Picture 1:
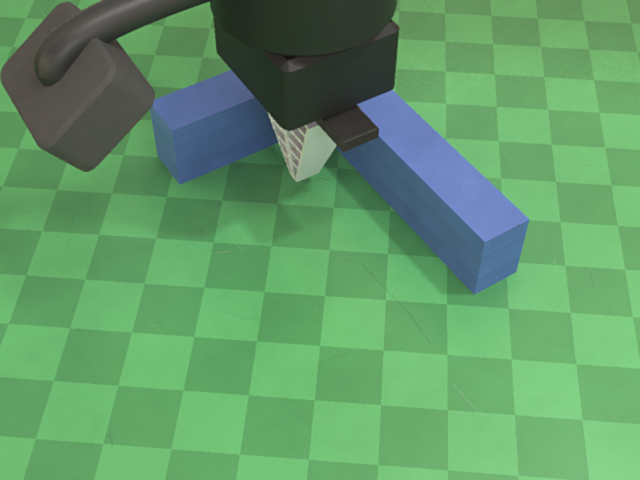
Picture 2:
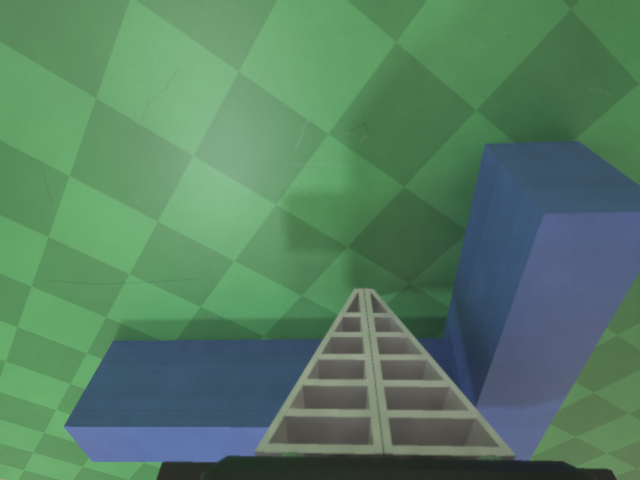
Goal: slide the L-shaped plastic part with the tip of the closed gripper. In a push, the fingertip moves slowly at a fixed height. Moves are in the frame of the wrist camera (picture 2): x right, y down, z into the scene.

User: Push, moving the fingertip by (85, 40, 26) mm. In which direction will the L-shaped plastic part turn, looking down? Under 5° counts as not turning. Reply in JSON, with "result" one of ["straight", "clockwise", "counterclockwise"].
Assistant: {"result": "clockwise"}

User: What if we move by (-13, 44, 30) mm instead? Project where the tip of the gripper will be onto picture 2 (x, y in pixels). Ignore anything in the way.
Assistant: (323, 397)

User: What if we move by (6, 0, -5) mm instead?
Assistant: (382, 305)

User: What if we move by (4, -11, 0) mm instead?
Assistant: (374, 269)
